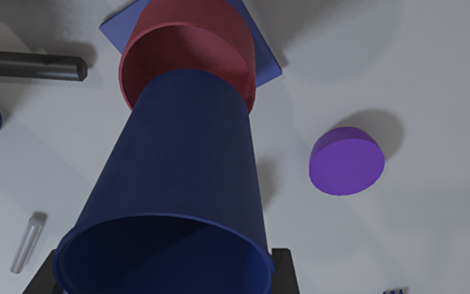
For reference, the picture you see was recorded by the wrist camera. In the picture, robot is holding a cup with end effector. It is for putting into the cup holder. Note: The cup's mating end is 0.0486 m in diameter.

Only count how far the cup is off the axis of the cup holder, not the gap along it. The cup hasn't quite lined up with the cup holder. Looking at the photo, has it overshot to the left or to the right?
It has overshot to the right.
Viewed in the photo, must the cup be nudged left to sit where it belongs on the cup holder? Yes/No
Yes
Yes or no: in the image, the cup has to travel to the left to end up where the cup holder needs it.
Yes
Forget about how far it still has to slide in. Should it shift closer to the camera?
Yes
